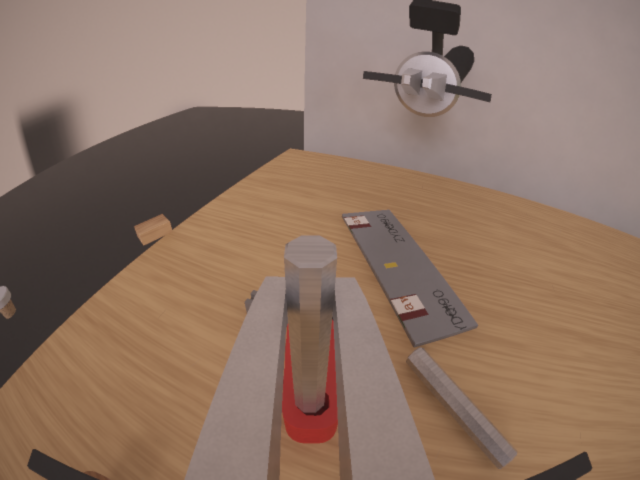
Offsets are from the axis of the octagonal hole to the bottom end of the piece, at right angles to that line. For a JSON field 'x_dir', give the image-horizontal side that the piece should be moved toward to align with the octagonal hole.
right
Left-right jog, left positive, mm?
-2 mm
